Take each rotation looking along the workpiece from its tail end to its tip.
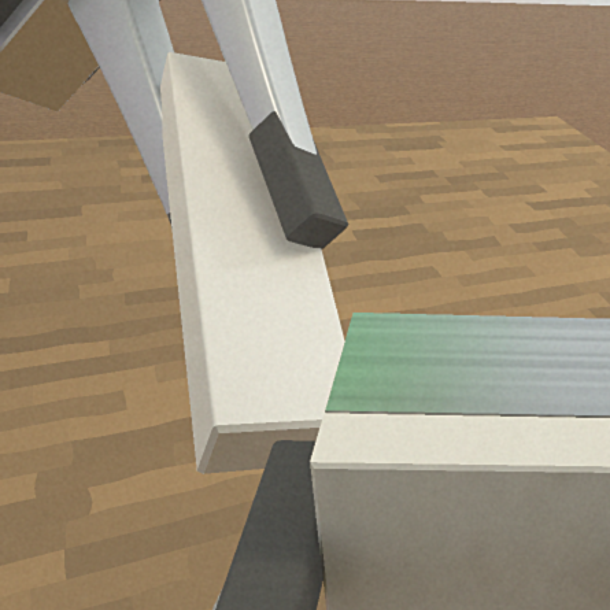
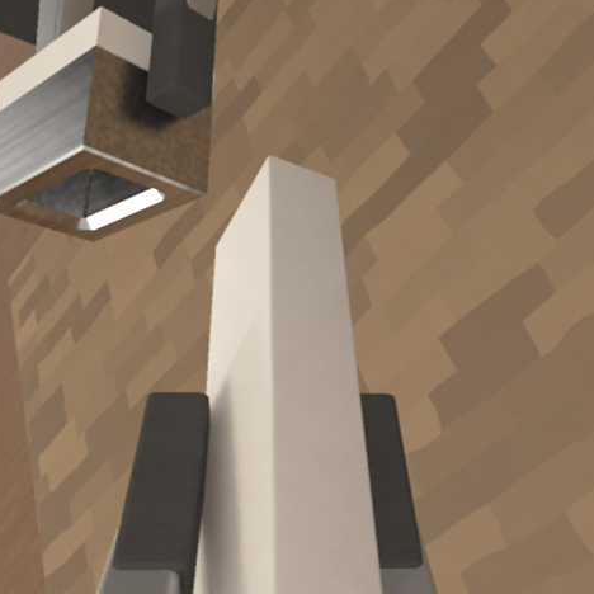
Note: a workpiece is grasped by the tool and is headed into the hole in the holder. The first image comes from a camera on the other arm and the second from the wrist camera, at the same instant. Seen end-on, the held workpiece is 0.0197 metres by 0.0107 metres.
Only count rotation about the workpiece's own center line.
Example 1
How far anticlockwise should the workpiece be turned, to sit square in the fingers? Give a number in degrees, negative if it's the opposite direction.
24

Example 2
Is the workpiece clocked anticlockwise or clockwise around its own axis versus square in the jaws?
Clockwise
